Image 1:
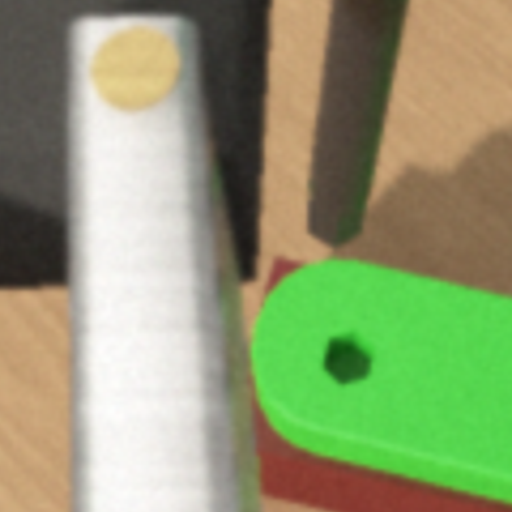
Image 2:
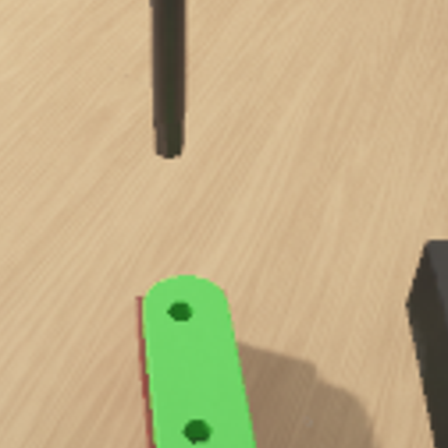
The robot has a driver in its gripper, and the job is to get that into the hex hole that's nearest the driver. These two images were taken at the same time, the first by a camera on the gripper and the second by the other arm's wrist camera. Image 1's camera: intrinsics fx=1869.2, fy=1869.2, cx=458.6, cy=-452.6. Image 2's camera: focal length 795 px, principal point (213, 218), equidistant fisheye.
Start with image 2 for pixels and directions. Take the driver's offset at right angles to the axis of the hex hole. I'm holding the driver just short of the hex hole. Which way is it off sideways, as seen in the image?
Left.
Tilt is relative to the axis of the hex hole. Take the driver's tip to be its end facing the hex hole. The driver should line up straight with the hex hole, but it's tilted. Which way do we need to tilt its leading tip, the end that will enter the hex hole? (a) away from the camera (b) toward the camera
b
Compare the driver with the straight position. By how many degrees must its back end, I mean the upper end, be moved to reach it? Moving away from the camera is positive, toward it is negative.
+4.9°
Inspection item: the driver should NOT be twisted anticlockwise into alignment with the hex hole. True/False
True
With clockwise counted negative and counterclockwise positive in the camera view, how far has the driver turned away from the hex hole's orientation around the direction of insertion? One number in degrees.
+14.0°
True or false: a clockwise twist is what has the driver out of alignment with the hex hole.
False
